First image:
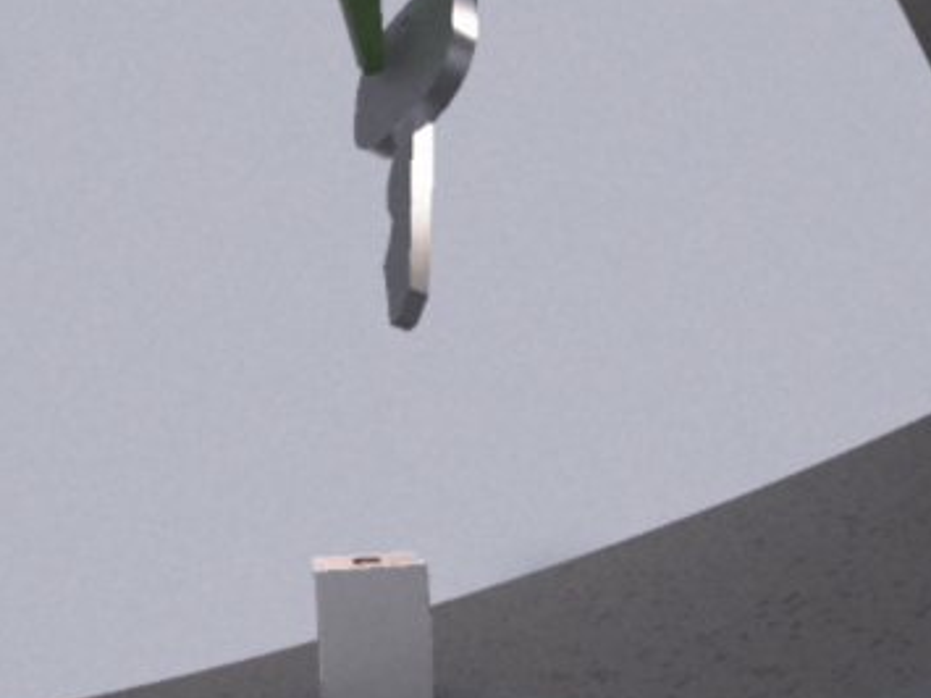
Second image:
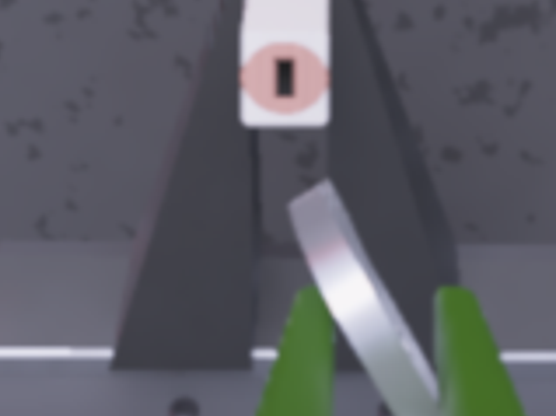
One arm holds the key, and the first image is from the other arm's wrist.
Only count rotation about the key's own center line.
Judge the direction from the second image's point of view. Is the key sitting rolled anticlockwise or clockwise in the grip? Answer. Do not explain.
anticlockwise

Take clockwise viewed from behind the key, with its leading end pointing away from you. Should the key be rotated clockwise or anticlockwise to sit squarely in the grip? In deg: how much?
clockwise, 30 degrees

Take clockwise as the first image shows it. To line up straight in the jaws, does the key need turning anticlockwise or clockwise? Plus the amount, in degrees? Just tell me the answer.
anticlockwise, 30 degrees

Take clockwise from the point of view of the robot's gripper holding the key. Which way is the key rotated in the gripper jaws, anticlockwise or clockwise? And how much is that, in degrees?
anticlockwise, 30 degrees
